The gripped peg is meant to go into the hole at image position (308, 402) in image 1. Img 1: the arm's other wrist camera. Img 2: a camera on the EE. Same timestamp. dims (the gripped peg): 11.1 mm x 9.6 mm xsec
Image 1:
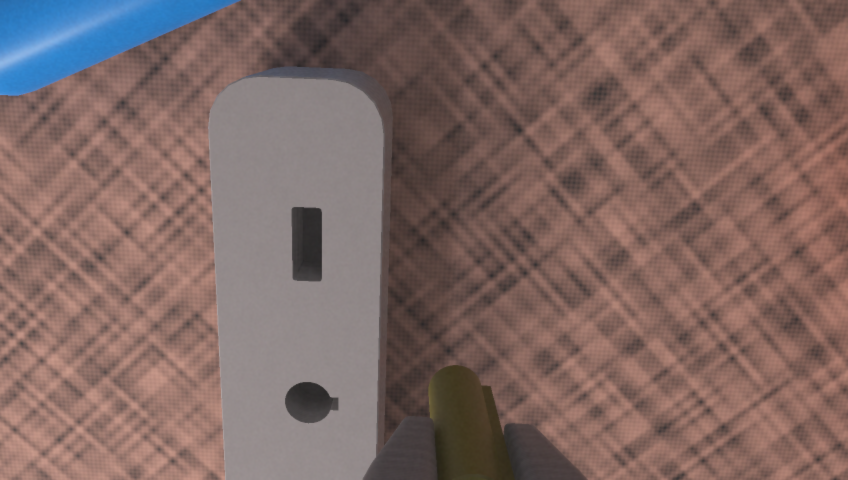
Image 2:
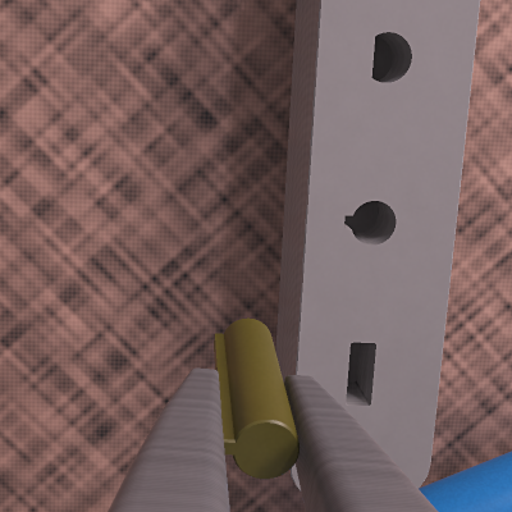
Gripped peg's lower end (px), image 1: [454, 389]
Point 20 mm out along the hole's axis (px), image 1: [290, 455]
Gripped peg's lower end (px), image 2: [246, 340]
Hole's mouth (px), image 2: [373, 223]
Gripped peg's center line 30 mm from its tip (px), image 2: [262, 429]
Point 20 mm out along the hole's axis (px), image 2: [404, 244]
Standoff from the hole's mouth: 25 mm
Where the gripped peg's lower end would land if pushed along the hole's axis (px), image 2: [234, 298]
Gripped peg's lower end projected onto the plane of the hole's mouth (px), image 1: [451, 331]
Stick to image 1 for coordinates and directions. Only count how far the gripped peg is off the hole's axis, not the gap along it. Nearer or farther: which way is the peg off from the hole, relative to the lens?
Nearer
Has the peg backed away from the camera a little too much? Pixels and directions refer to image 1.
No
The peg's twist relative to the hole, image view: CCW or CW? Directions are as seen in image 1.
CW
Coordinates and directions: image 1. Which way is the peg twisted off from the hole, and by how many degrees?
Clockwise, 3°
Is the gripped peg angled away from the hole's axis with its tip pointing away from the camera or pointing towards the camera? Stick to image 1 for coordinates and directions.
Away
